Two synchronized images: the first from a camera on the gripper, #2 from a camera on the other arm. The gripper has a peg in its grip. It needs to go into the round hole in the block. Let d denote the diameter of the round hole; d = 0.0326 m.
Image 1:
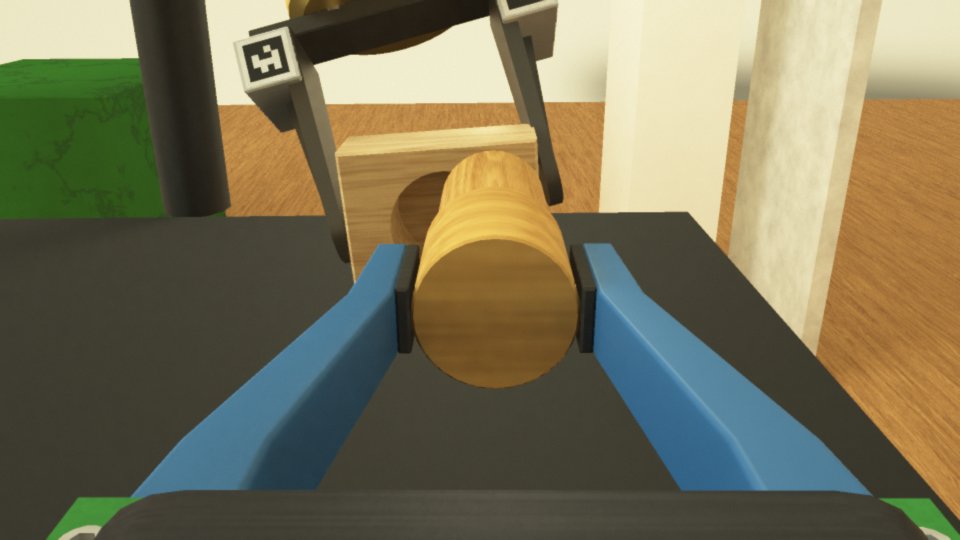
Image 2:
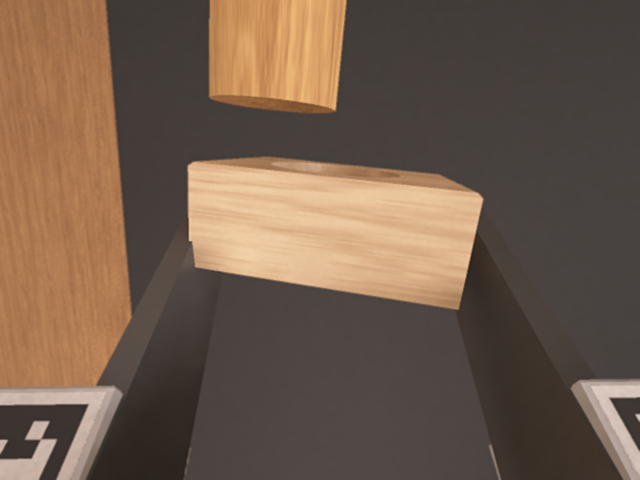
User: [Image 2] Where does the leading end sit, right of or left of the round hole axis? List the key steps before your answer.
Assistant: Leading end at [274, 105], round hole at [336, 169]
Gap along the axis ≈ 12.9 mm
Pushed straight in, it lands at [270, 165]
Its miss has a component of 65.3 px left
Scale that way ≈ 4.16 px/mm
Offset = 65.3 / 4.16 = 15.7 mm
So: Left

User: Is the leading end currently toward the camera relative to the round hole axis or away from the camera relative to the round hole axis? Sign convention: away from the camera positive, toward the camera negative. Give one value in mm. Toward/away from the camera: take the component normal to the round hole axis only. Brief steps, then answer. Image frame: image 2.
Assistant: Image 2: leading end at [274, 105], round hole at [336, 169]
Image 1: leading end at [493, 200], round hole at [447, 226]
Let g be the gap along the axis, d the offset away from image 2's camera, and s the offset to the right in image 2
s ≈ -15.7 mm
In image 2 it looks 12.3 mm out along the axis: 1.0 g + 0.07 d + 0.01 s = 12.3
In image 1 it looks -8.6 mm out along the axis: 0.33 g + 0.85 d + 0.41 s = -8.6
Solving: g = 13.0 mm, d = -7.6 mm
So: -7.6
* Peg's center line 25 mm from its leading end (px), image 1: [493, 231]
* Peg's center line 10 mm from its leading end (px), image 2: [276, 54]
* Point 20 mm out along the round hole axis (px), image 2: [345, 83]
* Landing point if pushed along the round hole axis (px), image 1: [492, 187]
